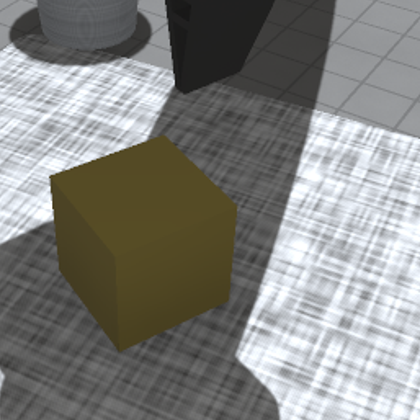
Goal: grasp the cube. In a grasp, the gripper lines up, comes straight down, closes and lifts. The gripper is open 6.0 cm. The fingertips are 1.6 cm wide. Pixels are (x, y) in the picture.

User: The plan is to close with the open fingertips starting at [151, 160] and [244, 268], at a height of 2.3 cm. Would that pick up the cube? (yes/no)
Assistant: yes
